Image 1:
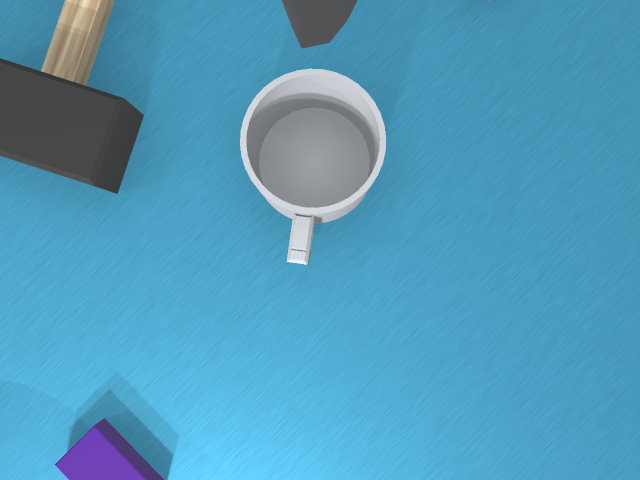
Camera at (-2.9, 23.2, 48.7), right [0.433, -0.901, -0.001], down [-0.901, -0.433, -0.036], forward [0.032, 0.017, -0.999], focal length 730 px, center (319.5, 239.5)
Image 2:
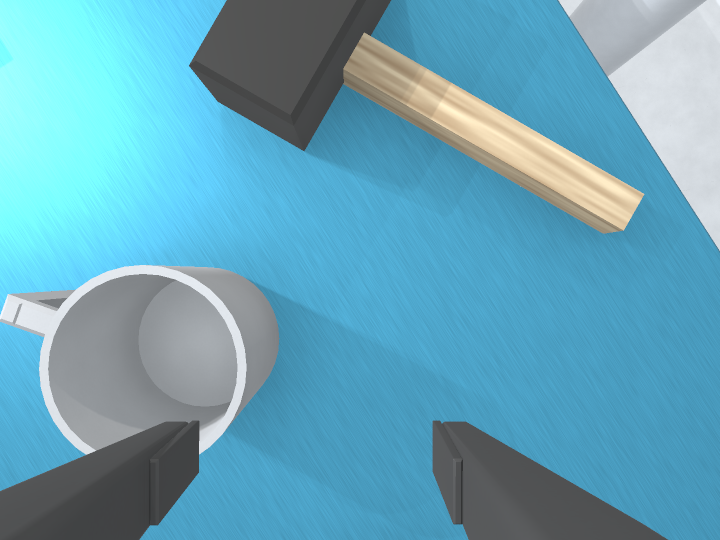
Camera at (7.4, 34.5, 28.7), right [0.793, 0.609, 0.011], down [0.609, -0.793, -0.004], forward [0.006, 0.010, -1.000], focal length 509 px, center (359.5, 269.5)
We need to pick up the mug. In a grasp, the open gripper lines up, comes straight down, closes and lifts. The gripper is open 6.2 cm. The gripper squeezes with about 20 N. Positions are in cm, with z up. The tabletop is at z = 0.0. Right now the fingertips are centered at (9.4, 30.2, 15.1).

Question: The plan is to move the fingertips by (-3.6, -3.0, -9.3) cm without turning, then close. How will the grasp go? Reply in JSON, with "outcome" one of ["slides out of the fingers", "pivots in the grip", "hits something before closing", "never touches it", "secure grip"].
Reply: {"outcome": "secure grip"}
